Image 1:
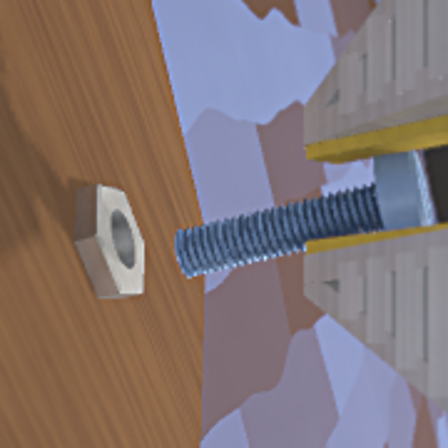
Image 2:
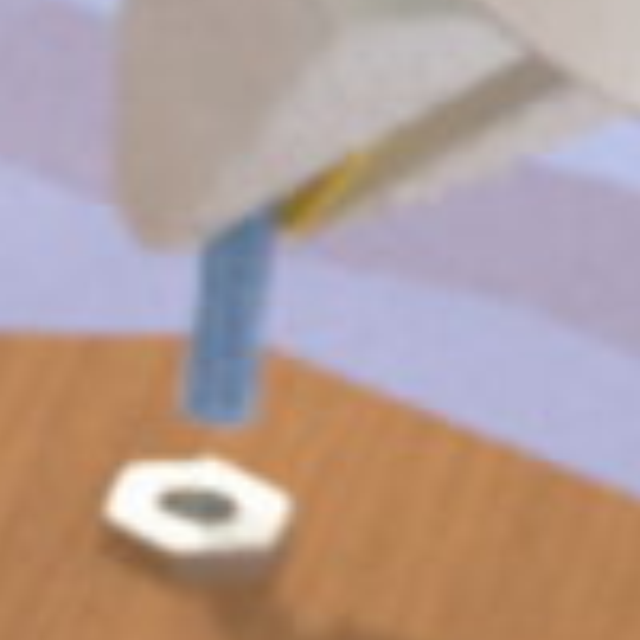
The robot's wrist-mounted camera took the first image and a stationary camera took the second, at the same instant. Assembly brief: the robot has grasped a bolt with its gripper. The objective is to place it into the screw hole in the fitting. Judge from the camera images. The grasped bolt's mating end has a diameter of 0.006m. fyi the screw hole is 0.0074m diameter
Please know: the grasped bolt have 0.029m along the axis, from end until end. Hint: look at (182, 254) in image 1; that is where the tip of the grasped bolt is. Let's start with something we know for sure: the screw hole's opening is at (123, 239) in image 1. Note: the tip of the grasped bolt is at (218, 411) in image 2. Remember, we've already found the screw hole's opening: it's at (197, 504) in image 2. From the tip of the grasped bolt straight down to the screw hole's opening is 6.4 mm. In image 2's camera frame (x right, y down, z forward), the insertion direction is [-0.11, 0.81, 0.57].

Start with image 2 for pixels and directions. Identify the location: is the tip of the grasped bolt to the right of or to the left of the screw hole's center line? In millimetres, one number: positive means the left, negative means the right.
-0.9
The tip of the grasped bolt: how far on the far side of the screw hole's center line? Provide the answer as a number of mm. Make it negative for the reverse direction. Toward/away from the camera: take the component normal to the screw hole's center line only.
3.4
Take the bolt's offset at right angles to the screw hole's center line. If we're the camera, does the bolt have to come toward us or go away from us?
toward us
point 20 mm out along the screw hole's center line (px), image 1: (284, 199)
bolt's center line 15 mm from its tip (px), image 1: (304, 224)
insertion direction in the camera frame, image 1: [-0.93, 0.19, 0.33]
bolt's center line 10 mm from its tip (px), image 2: (231, 295)
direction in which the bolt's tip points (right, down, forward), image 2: [-0.11, 0.81, 0.57]
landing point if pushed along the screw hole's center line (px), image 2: (210, 484)
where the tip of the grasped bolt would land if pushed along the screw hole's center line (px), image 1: (133, 265)
